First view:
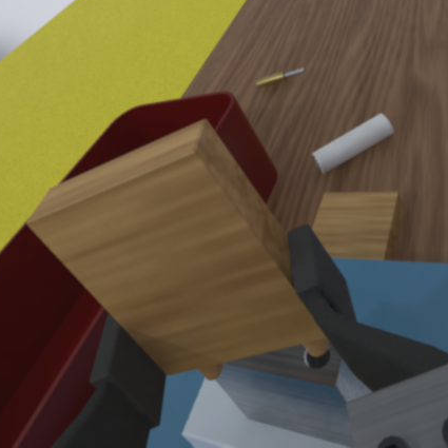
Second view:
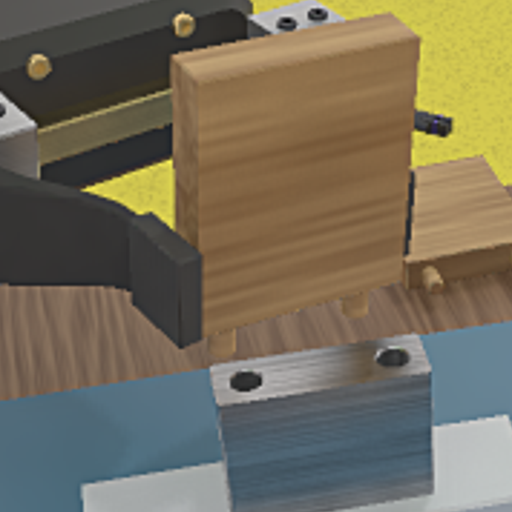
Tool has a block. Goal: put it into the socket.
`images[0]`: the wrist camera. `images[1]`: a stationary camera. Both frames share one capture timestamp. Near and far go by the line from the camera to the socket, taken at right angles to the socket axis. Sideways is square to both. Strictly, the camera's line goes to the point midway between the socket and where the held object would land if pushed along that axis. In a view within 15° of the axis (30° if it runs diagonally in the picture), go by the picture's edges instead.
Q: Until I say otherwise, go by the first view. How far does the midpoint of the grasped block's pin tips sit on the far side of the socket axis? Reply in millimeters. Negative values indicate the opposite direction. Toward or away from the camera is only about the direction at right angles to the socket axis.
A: -7.1
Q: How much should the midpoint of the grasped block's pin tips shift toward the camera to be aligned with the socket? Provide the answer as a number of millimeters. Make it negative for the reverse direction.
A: -7.1
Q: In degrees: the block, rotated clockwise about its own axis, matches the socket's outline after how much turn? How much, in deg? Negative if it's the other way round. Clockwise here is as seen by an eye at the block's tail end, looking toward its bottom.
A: 18
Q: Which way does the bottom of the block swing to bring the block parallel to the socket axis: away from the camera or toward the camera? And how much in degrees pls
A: 5° away
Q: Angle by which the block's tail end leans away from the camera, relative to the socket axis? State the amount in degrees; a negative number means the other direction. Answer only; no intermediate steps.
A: 5
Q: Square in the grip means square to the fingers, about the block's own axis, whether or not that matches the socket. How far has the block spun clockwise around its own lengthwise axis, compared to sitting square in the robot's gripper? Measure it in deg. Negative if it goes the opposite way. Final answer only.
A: 9
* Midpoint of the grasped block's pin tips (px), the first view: (265, 359)
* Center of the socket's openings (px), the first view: (267, 346)
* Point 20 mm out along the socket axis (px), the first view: (231, 298)
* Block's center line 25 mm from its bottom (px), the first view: (209, 291)
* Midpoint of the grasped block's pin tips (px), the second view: (289, 331)
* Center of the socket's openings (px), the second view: (319, 368)
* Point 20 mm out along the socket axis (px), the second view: (313, 283)
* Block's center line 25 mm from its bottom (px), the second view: (292, 223)
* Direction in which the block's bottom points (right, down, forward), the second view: [-0.06, 0.81, 0.58]
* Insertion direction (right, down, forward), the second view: [0.04, 0.82, 0.57]
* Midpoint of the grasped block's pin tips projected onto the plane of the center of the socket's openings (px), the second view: (291, 354)
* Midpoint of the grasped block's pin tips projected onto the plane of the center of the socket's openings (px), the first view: (274, 372)
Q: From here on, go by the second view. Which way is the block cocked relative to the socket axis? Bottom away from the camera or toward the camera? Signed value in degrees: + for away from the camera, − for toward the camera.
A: 1
